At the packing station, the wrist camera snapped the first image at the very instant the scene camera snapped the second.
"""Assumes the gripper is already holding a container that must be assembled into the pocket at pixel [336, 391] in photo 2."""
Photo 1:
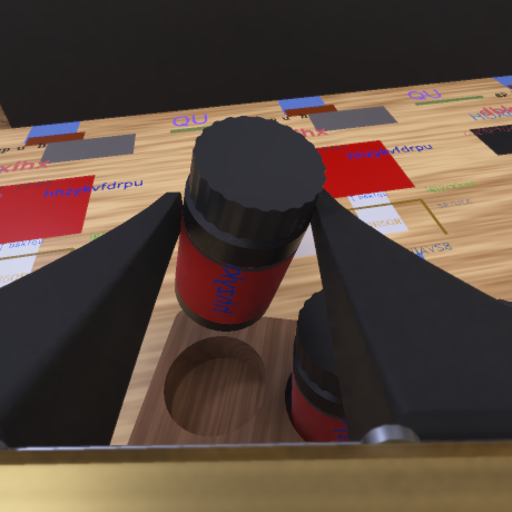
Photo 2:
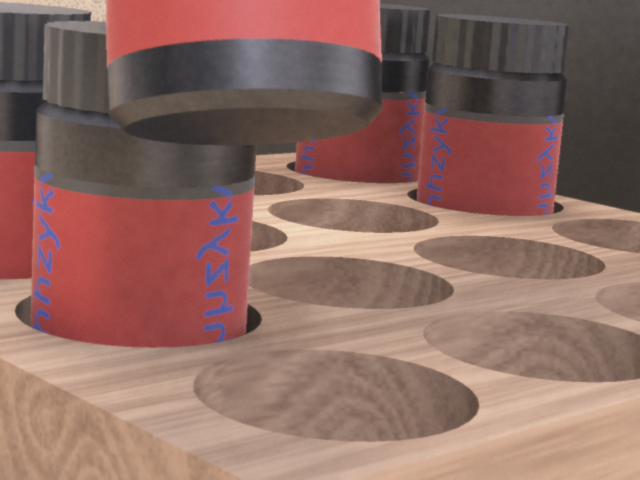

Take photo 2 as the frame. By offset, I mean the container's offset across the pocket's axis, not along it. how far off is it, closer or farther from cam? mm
closer, 9 mm
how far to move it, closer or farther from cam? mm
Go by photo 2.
farther, 9 mm
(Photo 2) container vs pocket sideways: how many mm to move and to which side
15 mm, right
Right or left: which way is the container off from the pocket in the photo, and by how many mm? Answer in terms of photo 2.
Left, 15 mm
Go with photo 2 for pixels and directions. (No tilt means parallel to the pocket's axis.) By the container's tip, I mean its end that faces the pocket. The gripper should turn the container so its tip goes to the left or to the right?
So the tip goes to the left.
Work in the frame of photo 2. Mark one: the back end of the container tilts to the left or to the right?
left
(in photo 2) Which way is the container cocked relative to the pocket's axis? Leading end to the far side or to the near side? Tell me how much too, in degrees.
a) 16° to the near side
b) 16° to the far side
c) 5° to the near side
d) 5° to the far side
a
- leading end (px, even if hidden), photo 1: [223, 287]
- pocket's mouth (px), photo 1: [215, 381]
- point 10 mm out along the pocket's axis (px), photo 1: [213, 369]
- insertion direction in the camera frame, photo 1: [0.03, 0.76, 0.65]
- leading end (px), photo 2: [246, 128]
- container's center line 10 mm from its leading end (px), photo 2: [244, 54]
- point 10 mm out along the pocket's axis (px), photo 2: [341, 325]
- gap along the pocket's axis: 39 mm
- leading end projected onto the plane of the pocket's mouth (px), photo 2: [230, 405]
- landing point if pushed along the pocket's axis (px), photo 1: [232, 344]
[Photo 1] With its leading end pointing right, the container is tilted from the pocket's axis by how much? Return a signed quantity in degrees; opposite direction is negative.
-12
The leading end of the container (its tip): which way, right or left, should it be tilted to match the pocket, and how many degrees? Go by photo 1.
Right, 12°
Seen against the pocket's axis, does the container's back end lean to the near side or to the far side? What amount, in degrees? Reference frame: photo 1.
12° to the near side
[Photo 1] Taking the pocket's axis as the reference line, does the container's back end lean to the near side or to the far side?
near side
